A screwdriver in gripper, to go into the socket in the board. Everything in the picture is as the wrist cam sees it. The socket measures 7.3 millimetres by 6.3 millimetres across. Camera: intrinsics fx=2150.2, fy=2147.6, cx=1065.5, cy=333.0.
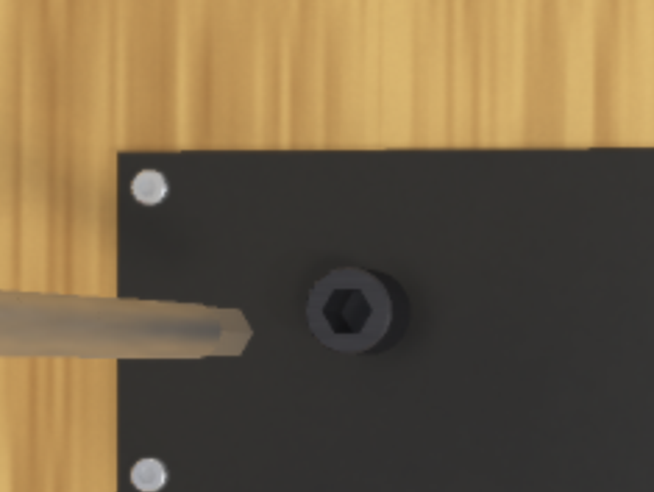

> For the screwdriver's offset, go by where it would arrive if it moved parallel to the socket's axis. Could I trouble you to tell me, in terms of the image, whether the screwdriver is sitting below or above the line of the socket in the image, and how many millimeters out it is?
Below, 3.8 mm
